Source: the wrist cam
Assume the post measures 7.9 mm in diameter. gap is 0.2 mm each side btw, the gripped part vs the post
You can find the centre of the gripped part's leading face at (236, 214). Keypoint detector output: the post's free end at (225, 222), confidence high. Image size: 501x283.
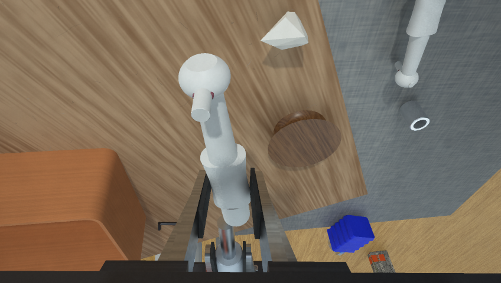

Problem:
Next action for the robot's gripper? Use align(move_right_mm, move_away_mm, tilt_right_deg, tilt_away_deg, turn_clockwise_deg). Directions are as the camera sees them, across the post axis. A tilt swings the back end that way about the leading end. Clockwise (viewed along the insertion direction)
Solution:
align(-5.4, 0.4, 5, -1, 0)
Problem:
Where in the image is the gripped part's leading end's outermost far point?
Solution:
(235, 202)
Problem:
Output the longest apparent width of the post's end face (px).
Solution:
17 px
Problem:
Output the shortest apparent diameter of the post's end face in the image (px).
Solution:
15 px
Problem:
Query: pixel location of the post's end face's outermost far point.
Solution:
(225, 214)
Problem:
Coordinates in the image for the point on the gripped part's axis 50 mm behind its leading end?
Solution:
(219, 141)
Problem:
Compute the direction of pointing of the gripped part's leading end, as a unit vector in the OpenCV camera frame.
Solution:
[0.08, 0.66, 0.75]
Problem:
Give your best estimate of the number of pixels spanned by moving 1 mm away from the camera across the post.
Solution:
2.0
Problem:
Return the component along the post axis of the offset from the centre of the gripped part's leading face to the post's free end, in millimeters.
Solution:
7.1 mm
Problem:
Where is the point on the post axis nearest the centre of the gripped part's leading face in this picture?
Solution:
(224, 214)
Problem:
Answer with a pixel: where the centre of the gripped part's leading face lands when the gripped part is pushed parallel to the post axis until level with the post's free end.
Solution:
(237, 221)
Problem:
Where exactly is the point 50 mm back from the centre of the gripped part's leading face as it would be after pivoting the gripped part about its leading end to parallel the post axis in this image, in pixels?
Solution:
(233, 141)
